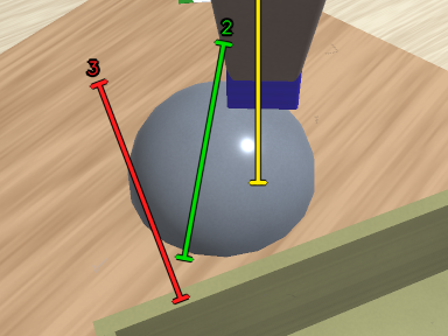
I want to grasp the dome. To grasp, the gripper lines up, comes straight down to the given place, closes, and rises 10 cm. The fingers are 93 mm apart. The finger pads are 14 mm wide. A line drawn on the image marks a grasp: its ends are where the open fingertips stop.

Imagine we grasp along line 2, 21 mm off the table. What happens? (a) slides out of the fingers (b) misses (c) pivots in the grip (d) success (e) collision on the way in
a
